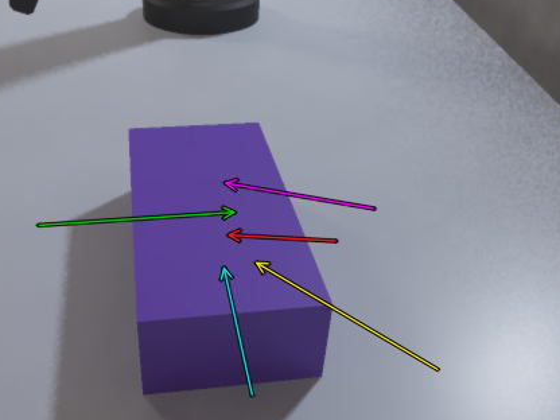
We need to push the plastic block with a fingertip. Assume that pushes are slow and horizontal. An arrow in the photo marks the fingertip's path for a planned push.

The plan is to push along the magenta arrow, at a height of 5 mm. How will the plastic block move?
It slides, and turns counterclockwise by about 15° (seen from above).
